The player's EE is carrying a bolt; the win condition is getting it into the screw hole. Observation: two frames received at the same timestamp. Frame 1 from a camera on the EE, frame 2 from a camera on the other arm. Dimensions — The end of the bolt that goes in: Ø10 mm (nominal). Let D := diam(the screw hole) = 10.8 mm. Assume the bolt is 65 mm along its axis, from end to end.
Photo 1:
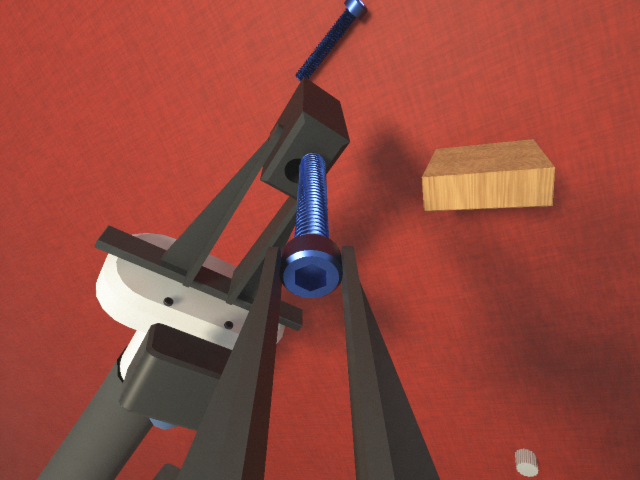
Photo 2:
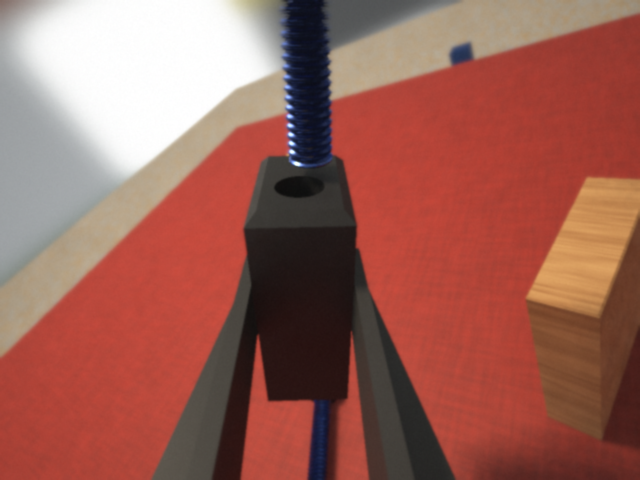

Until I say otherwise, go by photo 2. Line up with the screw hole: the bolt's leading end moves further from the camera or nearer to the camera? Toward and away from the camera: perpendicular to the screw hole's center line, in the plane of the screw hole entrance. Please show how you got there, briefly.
Photo 2: tip at (310, 160), screw hole at (299, 186)
Photo 1: tip at (312, 164), screw hole at (298, 171)
Let g be the gap along the axis, d the offset away from photo 2's camera, and s the offset to the right in photo 2
s ≈ 2.6 mm
In photo 2 it looks 5.6 mm out along the axis: 0.9 g + 0.43 d - 0.01 s = 5.6
In photo 1 it looks -2.9 mm out along the axis: 0.43 g - 0.79 d + 0.43 s = -2.9
Solving: g = 3.0 mm, d = 6.7 mm
Answer: nearer
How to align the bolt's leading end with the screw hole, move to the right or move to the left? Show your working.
Tip at (310, 160), screw hole at (299, 186)
Gap along the axis ≈ 3.0 mm
Pushed straight in, it lands at (311, 173)
Its miss has a component of 11.9 px to the right
Scale that way ≈ 4.54 px/mm
Offset = 11.9 / 4.54 = 2.6 mm
Answer: left
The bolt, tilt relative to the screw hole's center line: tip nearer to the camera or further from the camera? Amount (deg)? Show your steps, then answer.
If it were straight, the bolt would be seen about 68° from end-on
It's seen about 68° from end-on
Its back end leans 68 - 68 = 0°
Answer: 0°
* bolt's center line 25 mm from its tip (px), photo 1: (312, 196)
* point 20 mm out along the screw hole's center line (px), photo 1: (297, 196)
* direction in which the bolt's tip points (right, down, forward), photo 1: [-0.01, -0.59, 0.81]
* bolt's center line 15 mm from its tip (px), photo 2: (307, 90)
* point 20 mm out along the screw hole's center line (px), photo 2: (295, 86)
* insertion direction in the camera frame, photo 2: [0.01, 0.83, 0.55]
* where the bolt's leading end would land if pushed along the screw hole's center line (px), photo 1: (312, 160)
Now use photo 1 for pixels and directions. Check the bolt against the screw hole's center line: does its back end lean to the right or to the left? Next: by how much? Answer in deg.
left, 1°
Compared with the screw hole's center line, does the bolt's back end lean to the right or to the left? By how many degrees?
left, 1°
